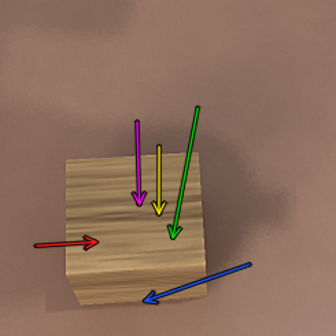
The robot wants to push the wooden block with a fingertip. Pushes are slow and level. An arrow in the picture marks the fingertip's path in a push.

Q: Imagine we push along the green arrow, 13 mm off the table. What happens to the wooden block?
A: It slides, and turns clockwise by about 30° (seen from above).
